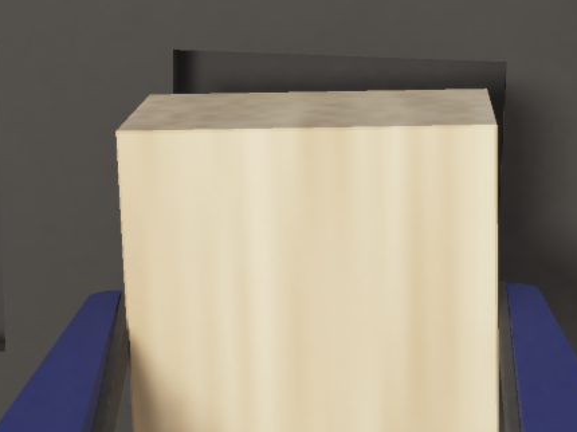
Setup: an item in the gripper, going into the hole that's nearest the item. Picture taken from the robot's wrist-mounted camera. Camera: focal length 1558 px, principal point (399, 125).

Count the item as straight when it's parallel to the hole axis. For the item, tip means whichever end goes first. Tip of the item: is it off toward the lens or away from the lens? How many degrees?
Away from the lens, 4.0°
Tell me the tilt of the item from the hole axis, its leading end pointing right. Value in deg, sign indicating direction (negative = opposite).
-0.6
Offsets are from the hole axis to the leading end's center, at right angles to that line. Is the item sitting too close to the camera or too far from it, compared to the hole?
Too far
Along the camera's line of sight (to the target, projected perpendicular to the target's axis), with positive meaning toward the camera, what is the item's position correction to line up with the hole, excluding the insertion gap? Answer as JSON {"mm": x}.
{"mm": 1.3}
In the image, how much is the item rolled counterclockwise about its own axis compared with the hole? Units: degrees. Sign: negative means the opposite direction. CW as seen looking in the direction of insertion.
2.9
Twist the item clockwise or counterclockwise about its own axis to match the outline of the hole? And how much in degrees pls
2.9° clockwise
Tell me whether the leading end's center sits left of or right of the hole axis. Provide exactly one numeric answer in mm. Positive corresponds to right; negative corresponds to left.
-0.5
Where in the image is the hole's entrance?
(336, 214)
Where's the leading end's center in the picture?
(323, 253)
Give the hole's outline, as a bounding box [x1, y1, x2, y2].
[172, 49, 506, 371]
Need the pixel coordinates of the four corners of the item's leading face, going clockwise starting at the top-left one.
(150, 94), (486, 88), (489, 406), (166, 411)
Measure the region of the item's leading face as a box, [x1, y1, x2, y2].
[150, 88, 489, 411]
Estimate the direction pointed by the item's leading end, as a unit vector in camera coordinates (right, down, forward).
[0.01, -0.20, 0.98]
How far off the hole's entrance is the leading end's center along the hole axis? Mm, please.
12.1 mm
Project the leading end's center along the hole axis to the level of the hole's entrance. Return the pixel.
(330, 222)
